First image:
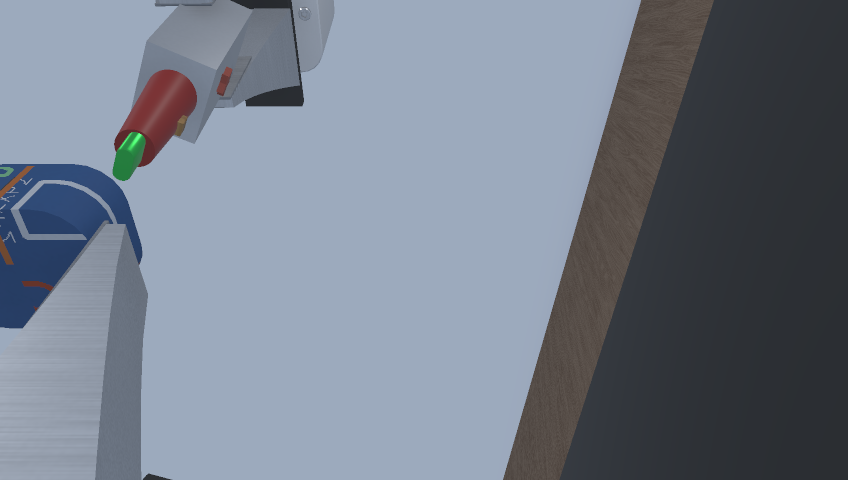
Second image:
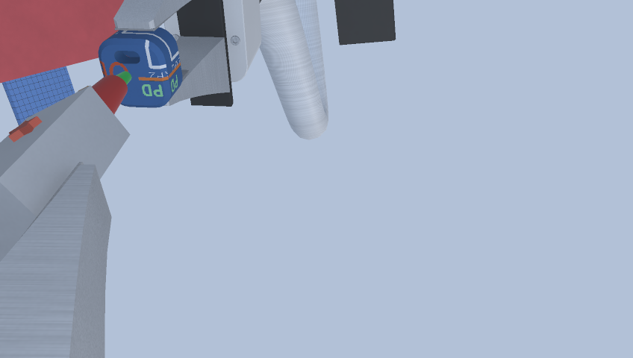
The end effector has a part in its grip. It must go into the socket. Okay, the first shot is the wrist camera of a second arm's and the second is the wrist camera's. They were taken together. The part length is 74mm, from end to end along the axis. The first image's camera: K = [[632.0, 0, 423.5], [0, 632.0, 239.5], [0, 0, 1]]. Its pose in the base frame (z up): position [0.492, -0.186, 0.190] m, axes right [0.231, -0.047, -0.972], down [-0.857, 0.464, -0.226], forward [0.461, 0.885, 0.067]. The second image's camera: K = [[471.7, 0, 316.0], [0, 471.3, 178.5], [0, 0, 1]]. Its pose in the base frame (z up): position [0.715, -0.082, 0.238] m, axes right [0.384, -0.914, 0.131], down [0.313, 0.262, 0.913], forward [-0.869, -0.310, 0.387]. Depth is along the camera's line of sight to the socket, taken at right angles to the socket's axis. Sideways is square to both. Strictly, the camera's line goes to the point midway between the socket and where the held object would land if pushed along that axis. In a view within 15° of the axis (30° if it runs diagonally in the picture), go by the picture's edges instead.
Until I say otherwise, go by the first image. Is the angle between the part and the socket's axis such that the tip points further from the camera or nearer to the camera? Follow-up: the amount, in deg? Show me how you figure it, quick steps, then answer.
Tip at [122, 165]
50 mm back along its center line: [192, 64]
If it were straight, that would be at [197, 74]
The difference has a component of 5.0 px nearer to the camera
At about 3.42 px/mm, that's 5.0 / 3.42 = 1.5 mm
Its back end leans asin(1.5 / 50) = 2° that way, so its tip points further from the camera
Answer: 2 degrees further
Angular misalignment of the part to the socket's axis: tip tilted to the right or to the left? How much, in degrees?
3 degrees right
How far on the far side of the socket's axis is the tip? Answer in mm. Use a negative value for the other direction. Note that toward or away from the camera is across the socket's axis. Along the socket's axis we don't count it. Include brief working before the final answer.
The first image: tip at [122, 165], socket at [105, 221]
The second image: tip at [120, 78], socket at [127, 57]
Let g be the gap along the axis, d the offset away from the first image's camera, and s the offset to the right in the first image
s ≈ -3.7 mm
In the first image it looks 10.8 mm out along the axis: 0.66 g - 0.75 d - 0.02 s = 10.8
In the second image it looks 6.2 mm out along the axis: 0.52 g + 0.85 d + 0.1 s = 6.2
Solving: g = 14.8 mm, d = -1.3 mm
Answer: -1.3
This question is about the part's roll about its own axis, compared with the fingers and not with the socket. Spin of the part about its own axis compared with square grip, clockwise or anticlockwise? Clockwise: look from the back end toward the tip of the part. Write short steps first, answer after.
Across its tip, its midline runs from [113, 162] to [132, 168]
Square in the fingers, that would run from [113, 165] to [131, 165]
So it's rolled about 26° anticlockwise
Answer: Anticlockwise
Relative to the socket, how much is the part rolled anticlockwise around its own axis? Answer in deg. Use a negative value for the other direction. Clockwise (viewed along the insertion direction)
26
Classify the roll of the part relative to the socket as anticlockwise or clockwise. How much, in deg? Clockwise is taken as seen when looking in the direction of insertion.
26 degrees anticlockwise
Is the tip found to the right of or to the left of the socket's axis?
Left
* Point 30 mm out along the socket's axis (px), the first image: [162, 146]
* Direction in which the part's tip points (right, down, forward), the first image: [0.01, 0.61, -0.79]
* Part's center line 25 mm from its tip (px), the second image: [89, 114]
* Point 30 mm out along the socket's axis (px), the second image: [87, 92]
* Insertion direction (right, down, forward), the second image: [0.06, -0.56, 0.83]
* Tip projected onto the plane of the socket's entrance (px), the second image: [138, 62]
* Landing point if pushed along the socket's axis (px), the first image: [90, 205]
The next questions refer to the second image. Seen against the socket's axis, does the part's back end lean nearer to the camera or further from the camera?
Nearer
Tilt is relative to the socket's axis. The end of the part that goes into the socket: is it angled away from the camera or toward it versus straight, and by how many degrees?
Away from the camera, 2°
